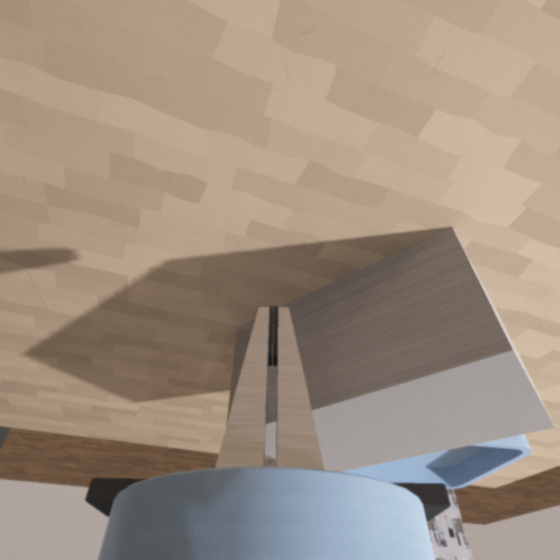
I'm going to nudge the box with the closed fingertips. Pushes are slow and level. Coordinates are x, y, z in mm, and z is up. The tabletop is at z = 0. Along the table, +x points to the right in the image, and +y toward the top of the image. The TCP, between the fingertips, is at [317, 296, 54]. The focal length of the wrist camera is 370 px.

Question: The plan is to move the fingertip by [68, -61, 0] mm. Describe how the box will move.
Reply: It slides, and turns clockwise by about 25° (seen from above).

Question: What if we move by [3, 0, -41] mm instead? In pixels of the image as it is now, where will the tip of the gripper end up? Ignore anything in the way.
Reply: [280, 246]

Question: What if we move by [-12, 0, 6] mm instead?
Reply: [244, 322]

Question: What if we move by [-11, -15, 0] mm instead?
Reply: [249, 331]
